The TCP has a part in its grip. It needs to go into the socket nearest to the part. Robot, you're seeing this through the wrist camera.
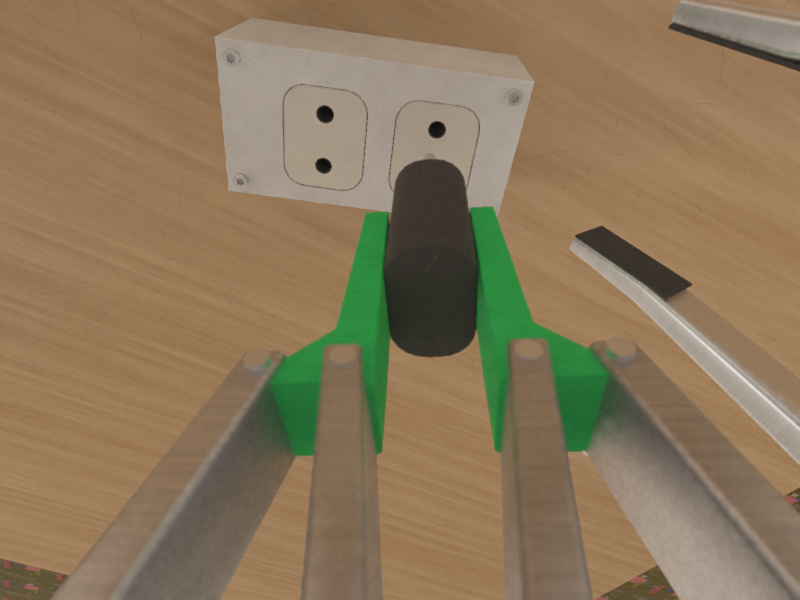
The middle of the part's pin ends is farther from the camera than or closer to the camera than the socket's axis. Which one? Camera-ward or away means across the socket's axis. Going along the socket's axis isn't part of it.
farther

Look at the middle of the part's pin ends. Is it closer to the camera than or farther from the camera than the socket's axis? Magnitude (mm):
farther, 2.6 mm

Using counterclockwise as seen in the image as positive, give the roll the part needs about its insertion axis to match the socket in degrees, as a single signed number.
-11.0

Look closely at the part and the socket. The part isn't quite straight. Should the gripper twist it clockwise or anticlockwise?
clockwise

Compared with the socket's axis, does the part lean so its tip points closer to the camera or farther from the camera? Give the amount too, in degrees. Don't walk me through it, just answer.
closer, 0.9°

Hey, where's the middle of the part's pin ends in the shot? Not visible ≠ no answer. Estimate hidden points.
(430, 186)

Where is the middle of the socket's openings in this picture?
(432, 155)

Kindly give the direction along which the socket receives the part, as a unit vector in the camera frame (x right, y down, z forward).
[0.05, -0.60, 0.80]

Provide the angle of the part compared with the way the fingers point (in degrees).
1.0°

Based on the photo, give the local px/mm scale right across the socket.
2.7

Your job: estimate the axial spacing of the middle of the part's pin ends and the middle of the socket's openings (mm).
20.7 mm

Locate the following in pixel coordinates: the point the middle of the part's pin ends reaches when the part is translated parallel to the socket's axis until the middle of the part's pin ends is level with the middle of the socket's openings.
(430, 162)

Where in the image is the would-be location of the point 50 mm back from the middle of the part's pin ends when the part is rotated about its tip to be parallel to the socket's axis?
(430, 268)

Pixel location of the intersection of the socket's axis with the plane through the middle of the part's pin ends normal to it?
(433, 178)
